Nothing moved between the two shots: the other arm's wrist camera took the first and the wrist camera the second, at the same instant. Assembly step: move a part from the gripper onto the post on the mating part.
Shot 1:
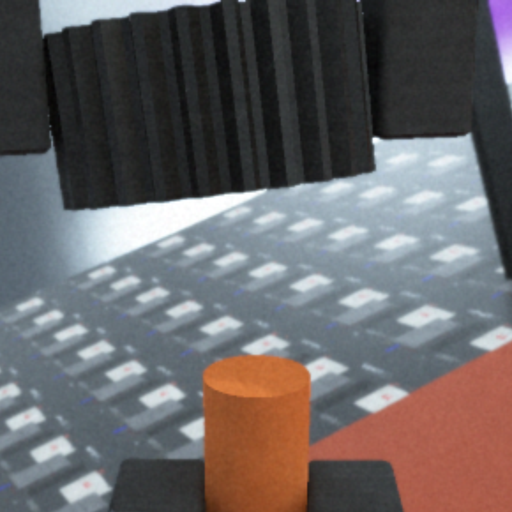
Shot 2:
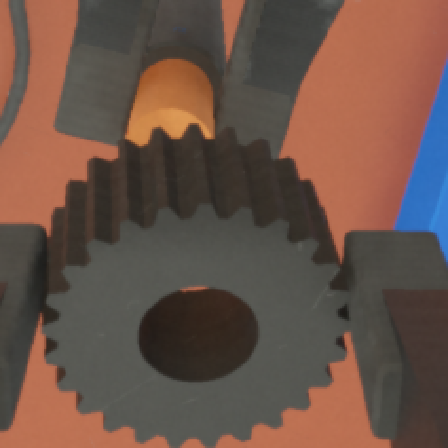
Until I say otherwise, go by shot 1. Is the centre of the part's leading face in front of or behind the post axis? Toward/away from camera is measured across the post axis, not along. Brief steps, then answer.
Shot 1: leading end at (219, 189), post at (256, 375)
Shot 2: leading end at (188, 246), post at (169, 152)
Let g be the gap along the axis, d the offset away from shot 1's camera, and s the offset to the right in shot 1
s ≈ -3.6 mm
In shot 1 it looks 17.7 mm out along the axis: 0.92 g + 0.39 d + 0.01 s = 17.7
In shot 2 it looks 9.8 mm out along the axis: 0.31 g + 0.94 d - 0.13 s = 9.8
Solving: g = 17.5 mm, d = 4.2 mm
Answer: Behind

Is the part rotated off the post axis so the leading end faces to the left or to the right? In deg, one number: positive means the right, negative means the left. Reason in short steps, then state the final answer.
Leading end at (219, 189)
10 mm back along its center line: (206, 79)
If it were straight, that would be at (218, 79)
The difference has a component of 13.3 px to the left
At about 10.9 px/mm, that's 13.3 / 10.9 = 1.2 mm
Its back end leans asin(1.2 / 10) = 7° that way, so its leading end points to the right
Answer: 7

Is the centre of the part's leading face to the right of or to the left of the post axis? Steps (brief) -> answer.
Leading end at (219, 189), post at (256, 375)
Gap along the axis ≈ 17.4 mm
Pushed straight on, it lands at (221, 359)
Its miss has a component of 35.5 px to the left
Scale that way ≈ 9.95 px/mm
Offset = 35.5 / 9.95 = 3.6 mm
Answer: Left

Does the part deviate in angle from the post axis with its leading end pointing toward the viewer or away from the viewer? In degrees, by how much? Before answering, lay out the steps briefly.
If it were straight, the part would be seen about 77° from end-on
It's seen about 88° from end-on
Its back end leans 88 - 77 = 11° away from the viewer, so its leading end points toward the viewer
Answer: 11° toward
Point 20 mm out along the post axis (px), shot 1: (258, 171)
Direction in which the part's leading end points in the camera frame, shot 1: [0.12, 0.96, 0.26]
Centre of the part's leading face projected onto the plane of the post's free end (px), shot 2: (190, 191)
